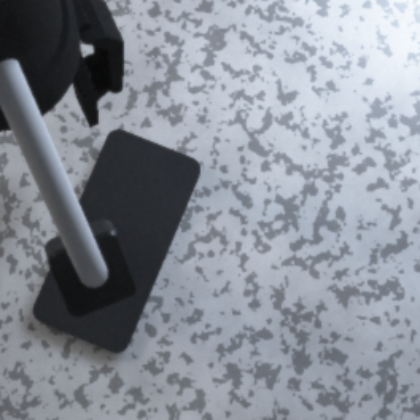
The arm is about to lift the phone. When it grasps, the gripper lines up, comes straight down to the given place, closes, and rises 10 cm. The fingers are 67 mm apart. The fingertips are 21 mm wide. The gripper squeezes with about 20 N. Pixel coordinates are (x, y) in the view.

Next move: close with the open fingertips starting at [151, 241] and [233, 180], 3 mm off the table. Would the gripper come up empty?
Yes.
